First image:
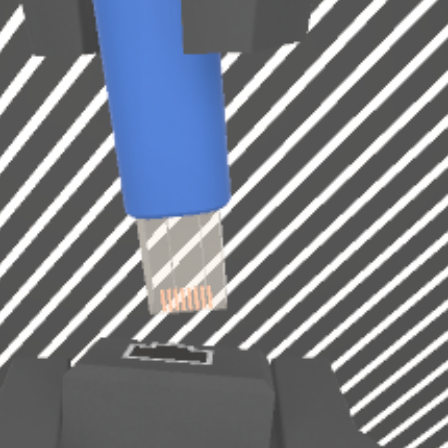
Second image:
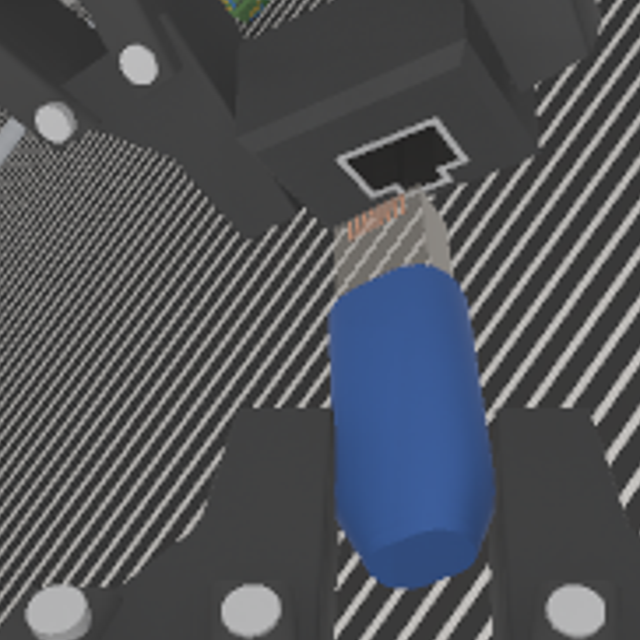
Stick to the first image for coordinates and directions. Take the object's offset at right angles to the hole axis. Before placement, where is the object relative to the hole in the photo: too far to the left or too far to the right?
It's too far to the right.
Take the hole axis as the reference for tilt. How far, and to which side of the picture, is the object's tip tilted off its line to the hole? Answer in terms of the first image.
10° to the right
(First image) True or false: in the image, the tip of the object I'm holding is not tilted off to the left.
True
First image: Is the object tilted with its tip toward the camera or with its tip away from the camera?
It's tilted 12° with its tip away from the camera.
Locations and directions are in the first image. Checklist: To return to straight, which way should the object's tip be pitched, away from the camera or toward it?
The tip should be pitched 12° toward the camera.
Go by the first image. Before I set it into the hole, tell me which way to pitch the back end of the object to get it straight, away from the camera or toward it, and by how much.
Away from the camera by 12°
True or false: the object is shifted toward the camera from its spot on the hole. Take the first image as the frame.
False
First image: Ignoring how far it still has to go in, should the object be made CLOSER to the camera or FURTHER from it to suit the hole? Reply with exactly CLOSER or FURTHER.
CLOSER
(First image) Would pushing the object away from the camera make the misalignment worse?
Yes
